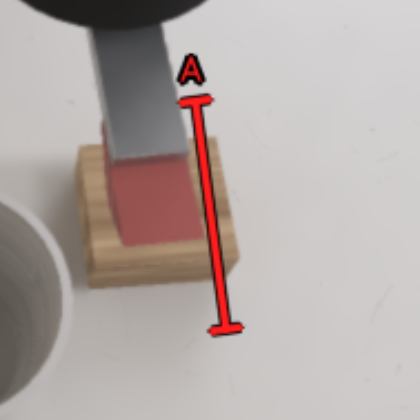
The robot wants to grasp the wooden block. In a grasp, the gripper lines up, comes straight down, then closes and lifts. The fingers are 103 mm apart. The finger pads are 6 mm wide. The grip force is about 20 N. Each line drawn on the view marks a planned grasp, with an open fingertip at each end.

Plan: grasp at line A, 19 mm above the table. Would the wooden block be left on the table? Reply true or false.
false
